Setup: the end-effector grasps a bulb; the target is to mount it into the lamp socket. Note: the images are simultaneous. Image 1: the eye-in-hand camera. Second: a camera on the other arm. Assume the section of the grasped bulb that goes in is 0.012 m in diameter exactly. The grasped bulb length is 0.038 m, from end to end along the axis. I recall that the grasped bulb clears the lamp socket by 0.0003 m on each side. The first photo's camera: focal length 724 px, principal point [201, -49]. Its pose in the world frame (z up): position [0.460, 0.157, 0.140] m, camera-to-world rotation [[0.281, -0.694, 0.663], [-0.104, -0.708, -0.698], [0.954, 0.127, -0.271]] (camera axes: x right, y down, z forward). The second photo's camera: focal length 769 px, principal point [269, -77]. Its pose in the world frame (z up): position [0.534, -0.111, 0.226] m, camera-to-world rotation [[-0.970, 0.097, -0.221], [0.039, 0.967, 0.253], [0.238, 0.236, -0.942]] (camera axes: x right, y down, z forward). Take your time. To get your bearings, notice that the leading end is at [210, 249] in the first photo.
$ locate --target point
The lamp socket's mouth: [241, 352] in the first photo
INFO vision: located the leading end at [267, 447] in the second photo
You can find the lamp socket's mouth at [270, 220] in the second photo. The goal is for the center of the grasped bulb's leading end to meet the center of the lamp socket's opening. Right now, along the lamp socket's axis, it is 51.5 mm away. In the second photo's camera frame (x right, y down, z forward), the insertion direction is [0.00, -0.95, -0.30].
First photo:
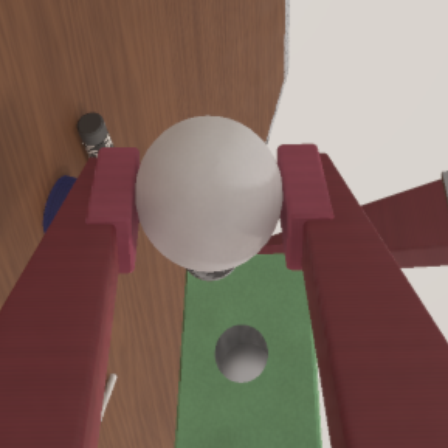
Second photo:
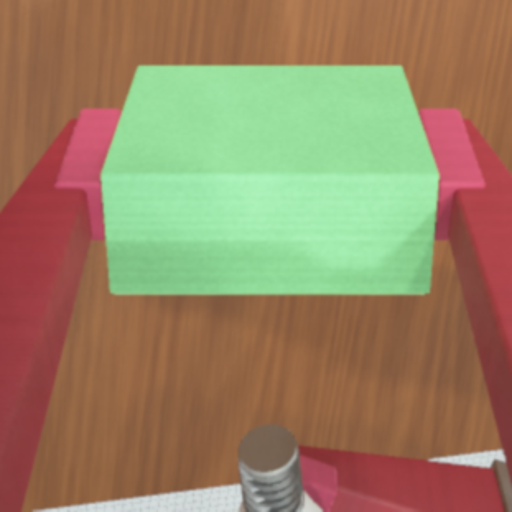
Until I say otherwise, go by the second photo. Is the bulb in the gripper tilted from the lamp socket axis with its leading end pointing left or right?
Left
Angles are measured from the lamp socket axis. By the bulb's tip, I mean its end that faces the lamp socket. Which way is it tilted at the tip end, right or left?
left
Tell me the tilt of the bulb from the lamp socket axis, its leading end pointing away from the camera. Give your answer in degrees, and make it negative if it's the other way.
8
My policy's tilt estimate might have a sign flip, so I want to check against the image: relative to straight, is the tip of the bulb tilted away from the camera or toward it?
The tip is tilted away from the camera.
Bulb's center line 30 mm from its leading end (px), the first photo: [208, 181]
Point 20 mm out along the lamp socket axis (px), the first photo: [231, 319]
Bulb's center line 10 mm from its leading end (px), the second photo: [272, 492]
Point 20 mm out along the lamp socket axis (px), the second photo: [270, 314]
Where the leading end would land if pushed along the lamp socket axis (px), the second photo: [267, 219]
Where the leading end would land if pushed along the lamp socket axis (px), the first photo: [240, 350]
